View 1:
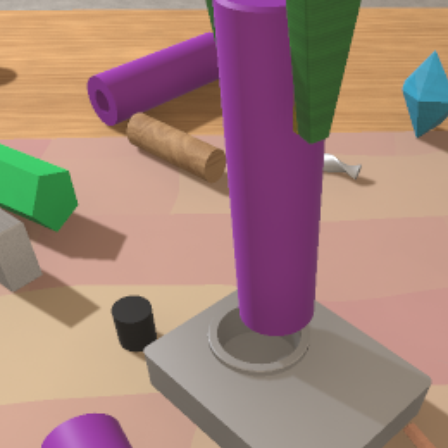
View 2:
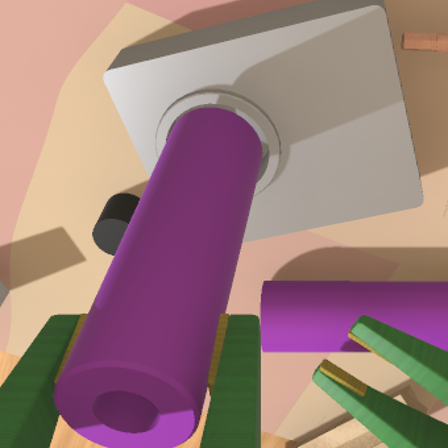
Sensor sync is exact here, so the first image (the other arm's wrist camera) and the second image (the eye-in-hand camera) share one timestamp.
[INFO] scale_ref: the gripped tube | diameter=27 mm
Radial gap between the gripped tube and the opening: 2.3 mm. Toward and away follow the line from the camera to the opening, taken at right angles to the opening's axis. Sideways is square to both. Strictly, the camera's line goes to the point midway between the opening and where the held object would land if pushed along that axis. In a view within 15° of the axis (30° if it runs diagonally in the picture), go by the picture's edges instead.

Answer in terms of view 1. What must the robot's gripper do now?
Swing the gripped tube's back end 3° right, pivoting on its tip. Move the gripped tube 6 mm left and 2 mm to the near side. Then guide it straight in.
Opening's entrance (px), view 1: [259, 332]
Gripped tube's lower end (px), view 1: [276, 309]
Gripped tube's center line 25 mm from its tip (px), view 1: [276, 251]
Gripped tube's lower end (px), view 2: [216, 149]
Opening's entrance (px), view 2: [217, 151]
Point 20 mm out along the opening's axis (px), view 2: [207, 185]
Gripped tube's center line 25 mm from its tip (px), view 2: [199, 198]
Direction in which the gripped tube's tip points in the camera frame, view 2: [0.03, -0.63, 0.77]
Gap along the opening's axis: 10 mm
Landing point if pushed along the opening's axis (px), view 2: [221, 133]
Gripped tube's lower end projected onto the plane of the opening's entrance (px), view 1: [275, 329]
